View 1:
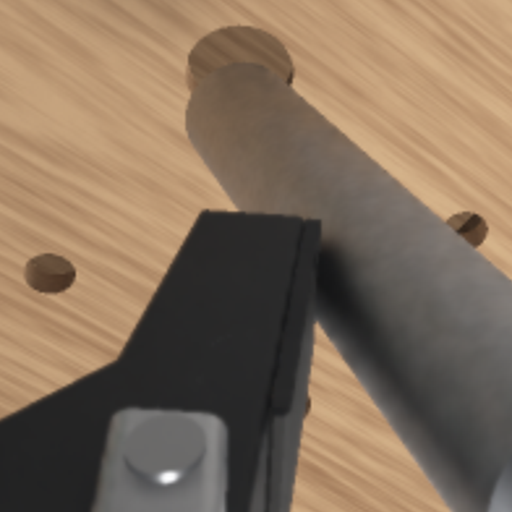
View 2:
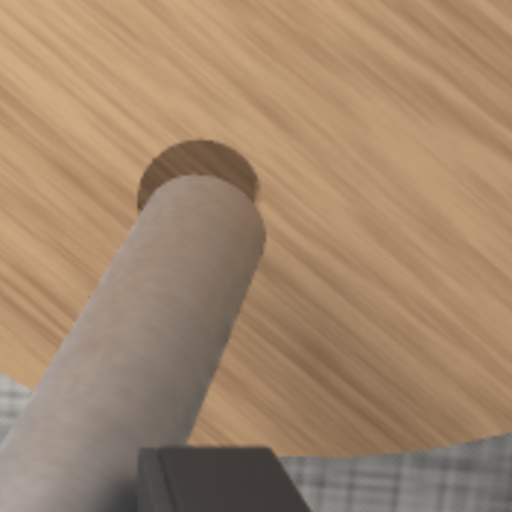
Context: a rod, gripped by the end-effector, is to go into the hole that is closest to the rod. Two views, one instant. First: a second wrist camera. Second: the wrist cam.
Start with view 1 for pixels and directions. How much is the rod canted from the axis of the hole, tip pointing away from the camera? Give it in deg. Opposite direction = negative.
15
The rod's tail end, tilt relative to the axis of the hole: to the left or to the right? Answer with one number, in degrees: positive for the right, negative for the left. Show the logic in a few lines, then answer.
Tip at (235,110)
50 mm back along its center line: (389,280)
If it were straight, that would be at (205,420)
The difference has a component of 168.8 px to the right
At about 11.68 px/mm, that's 168.8 / 11.68 = 14.5 mm
Its tail end leans asin(14.5 / 50) = 17° that way, so its tip points to the left
=> 17
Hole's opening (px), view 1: (239,73)
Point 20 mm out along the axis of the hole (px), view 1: (231,155)
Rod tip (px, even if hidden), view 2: (207,222)
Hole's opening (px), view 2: (198,198)
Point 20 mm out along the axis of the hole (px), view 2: (215,252)
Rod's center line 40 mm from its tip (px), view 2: (94,449)
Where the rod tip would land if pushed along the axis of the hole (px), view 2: (199,198)
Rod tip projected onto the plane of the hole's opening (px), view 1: (239,73)
